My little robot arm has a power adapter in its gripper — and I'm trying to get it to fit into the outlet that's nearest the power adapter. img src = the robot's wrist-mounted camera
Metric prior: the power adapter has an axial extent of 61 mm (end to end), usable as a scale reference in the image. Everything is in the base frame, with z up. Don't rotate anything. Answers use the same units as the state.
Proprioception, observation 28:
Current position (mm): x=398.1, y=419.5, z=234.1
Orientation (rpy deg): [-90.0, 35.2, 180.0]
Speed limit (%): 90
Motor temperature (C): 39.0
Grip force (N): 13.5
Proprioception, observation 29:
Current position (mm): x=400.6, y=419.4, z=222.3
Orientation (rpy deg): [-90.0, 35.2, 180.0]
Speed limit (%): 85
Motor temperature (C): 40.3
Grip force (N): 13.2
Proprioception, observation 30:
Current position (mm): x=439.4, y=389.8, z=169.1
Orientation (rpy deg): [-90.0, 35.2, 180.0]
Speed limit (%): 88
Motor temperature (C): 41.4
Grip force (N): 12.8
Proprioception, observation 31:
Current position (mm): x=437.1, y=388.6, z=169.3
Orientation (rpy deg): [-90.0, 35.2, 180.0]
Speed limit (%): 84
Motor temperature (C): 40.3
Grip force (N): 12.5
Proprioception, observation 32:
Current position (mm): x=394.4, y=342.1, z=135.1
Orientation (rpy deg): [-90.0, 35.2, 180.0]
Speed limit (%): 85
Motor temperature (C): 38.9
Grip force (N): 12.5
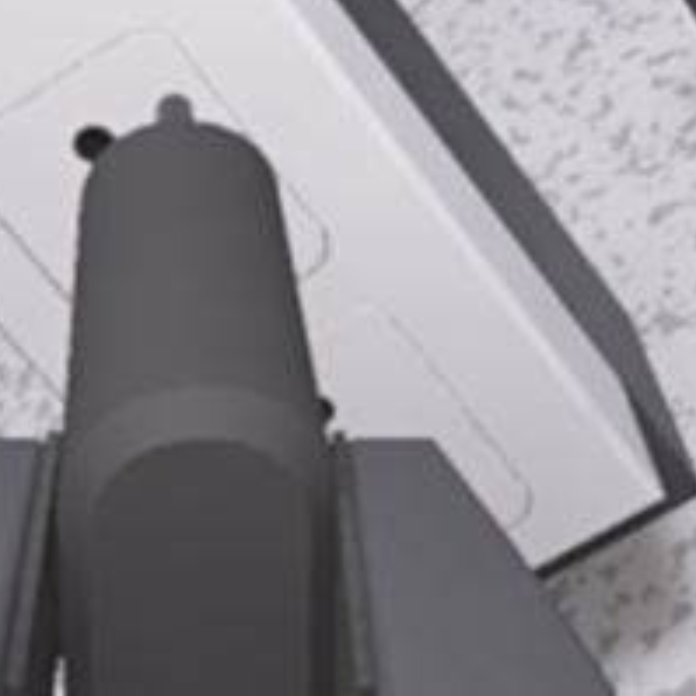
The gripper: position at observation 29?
x=400.6, y=419.4, z=222.3
